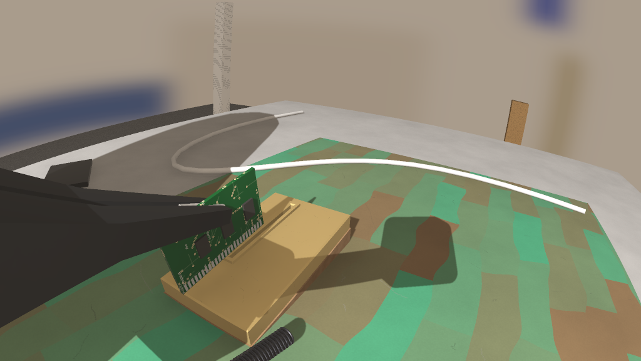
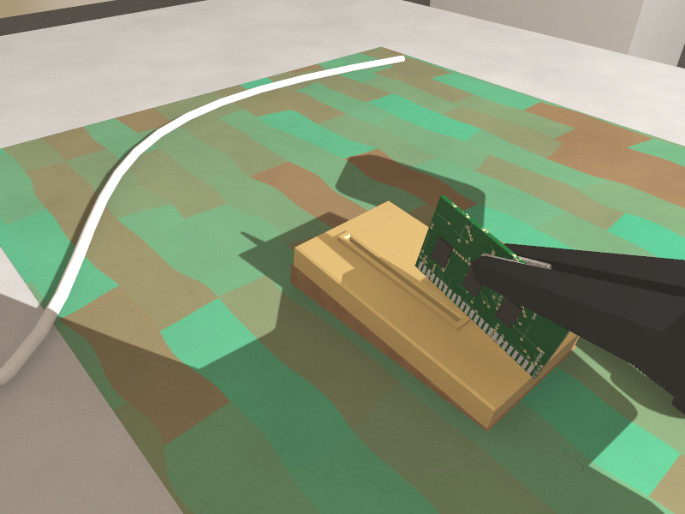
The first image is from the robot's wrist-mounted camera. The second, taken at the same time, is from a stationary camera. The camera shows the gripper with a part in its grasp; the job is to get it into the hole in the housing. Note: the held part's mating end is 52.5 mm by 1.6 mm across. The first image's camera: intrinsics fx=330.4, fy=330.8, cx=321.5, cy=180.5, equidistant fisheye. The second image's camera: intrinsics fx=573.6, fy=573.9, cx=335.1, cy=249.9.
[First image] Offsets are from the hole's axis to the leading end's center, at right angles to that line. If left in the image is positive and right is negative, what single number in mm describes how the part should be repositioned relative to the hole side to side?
-20 mm
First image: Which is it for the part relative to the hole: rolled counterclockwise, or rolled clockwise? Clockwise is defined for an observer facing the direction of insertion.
clockwise
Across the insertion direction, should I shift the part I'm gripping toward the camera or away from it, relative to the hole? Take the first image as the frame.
I should shift it away from the camera.
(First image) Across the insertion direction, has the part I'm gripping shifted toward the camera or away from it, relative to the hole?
It has shifted toward the camera.
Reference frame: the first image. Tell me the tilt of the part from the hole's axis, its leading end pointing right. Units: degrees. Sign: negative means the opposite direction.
4
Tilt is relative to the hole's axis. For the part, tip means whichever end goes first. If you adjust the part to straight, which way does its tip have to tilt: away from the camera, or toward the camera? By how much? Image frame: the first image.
Toward the camera, 5 degrees
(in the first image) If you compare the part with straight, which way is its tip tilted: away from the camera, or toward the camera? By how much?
Away from the camera, 5 degrees
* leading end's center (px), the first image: (225, 256)
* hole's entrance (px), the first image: (264, 227)
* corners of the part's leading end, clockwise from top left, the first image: (182, 292), (260, 223), (263, 224), (184, 293)
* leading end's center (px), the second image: (471, 317)
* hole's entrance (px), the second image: (399, 274)
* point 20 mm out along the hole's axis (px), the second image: (408, 229)
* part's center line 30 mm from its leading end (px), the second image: (505, 252)
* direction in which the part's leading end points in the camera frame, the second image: [-0.15, 0.70, 0.70]
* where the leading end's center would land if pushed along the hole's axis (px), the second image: (469, 324)
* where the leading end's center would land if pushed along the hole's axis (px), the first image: (226, 261)
